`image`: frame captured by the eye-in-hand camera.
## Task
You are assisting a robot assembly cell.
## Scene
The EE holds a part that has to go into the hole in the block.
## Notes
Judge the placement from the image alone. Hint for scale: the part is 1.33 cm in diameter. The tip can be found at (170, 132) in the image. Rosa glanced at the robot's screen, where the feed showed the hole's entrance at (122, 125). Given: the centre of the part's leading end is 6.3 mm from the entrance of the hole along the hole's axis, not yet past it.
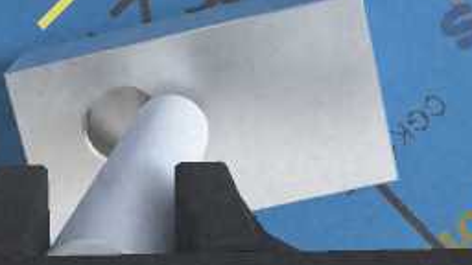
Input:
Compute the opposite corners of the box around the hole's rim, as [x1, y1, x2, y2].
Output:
[85, 89, 160, 162]
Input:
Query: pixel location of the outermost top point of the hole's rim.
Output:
(122, 89)
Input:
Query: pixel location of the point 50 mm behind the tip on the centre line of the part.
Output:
(131, 217)
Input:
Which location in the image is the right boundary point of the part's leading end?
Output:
(208, 133)
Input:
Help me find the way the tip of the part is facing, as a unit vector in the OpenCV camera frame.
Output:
[0.16, -0.20, 0.97]
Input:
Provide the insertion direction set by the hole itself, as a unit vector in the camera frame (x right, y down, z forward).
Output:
[0.06, -0.20, 0.98]
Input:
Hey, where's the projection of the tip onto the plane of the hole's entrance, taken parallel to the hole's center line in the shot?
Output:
(170, 124)
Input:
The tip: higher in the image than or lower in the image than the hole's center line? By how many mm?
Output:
higher, 0.4 mm
